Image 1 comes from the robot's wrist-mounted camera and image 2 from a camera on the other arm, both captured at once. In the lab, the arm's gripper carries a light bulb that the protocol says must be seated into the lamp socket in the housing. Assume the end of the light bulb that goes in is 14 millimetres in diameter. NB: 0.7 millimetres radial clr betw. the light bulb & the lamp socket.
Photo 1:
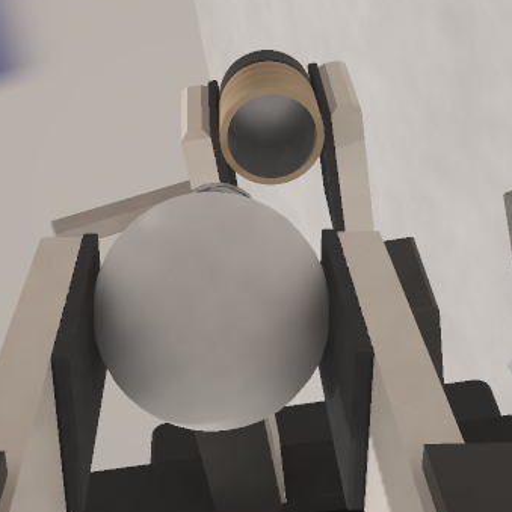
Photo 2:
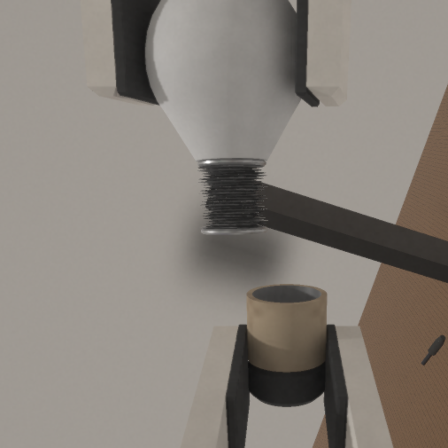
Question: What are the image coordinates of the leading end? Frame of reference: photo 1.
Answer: [219, 220]

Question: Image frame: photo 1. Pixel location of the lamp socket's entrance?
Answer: [271, 137]

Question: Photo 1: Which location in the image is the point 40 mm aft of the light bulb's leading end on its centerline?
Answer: [208, 340]

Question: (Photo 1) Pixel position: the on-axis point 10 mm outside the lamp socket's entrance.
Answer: [275, 159]

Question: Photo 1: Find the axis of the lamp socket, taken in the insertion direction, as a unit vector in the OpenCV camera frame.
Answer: [0.02, -0.43, 0.90]

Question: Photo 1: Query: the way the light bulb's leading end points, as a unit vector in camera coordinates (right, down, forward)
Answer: [0.05, -0.35, 0.94]

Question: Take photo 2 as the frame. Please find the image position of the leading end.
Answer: [234, 232]

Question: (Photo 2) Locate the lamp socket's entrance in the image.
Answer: [286, 293]

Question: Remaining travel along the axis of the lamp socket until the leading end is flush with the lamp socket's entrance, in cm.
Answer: 1.45 cm

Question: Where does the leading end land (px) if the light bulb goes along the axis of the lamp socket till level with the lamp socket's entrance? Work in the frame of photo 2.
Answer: [236, 302]

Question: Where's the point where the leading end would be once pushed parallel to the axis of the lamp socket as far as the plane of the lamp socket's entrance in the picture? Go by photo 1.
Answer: [218, 184]

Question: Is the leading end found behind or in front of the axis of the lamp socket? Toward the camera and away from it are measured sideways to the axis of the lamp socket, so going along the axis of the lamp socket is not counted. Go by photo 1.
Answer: behind

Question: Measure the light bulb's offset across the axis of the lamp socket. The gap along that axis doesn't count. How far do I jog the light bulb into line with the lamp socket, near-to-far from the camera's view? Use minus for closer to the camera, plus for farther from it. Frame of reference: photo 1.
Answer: -8.1 mm

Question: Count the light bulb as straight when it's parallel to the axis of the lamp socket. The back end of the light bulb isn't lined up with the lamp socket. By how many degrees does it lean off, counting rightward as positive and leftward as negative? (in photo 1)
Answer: -2°

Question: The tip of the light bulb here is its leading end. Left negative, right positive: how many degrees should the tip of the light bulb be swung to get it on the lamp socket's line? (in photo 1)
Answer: -2°

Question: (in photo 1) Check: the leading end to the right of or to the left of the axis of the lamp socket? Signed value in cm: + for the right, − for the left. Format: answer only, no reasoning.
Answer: -0.98

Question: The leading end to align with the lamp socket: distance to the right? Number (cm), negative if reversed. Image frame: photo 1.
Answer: 0.98

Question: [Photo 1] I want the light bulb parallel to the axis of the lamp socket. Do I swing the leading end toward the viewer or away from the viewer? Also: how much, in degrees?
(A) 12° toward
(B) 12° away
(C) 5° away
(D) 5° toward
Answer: D

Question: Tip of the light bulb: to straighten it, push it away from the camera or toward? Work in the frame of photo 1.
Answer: Toward

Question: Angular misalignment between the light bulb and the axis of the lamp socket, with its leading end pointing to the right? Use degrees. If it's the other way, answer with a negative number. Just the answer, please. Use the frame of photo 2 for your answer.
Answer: 1

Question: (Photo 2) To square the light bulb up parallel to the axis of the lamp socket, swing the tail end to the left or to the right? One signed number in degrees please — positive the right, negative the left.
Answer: 1
